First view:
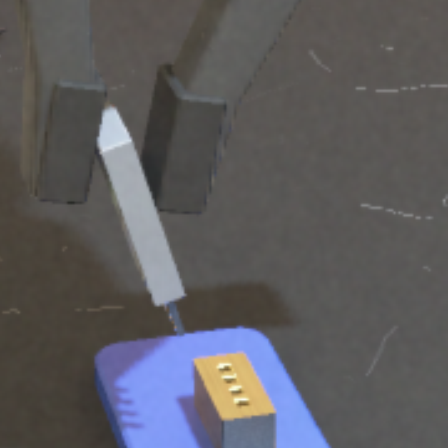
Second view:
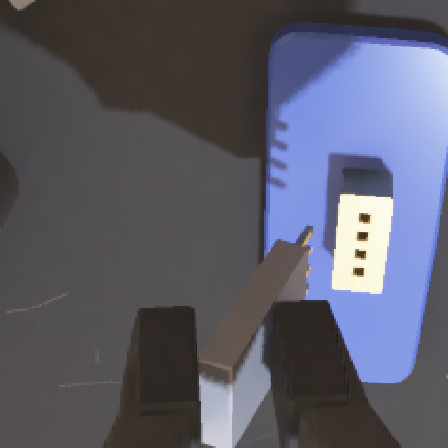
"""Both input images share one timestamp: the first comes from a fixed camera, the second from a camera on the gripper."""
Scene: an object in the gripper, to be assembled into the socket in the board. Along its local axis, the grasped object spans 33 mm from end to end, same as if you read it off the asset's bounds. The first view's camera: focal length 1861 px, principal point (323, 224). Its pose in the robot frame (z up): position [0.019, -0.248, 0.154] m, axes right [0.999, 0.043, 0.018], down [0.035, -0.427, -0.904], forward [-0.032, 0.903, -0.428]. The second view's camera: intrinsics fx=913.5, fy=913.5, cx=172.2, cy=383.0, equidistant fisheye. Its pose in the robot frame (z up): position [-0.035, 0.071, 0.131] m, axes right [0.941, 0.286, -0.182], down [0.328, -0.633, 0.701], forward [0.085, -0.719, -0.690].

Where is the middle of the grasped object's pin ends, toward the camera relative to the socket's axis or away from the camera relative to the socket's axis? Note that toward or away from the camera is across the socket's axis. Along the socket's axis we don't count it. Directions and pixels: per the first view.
away
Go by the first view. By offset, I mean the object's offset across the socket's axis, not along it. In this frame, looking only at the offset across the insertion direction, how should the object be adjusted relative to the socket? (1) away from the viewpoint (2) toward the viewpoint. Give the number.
2
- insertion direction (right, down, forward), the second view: [0.18, -0.70, 0.69]
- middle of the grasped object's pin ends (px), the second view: (308, 257)
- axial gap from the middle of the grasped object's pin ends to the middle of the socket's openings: 10.2 mm
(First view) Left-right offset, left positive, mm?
8.8 mm
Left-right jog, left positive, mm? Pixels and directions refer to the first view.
-8.8 mm
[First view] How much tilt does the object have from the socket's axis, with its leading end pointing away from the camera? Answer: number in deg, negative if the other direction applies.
4
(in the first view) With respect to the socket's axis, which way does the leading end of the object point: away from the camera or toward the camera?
away
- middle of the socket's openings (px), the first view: (233, 384)
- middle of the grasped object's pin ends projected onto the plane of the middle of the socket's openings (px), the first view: (174, 377)
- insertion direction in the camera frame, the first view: [-0.02, 0.90, 0.43]
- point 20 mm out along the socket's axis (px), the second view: (357, 329)
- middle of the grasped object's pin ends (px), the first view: (173, 317)
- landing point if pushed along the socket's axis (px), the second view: (312, 218)
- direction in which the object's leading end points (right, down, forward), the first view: [0.25, 0.84, 0.49]
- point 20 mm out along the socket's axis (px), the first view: (233, 264)
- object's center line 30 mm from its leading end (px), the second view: (224, 392)
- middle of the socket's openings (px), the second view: (361, 245)
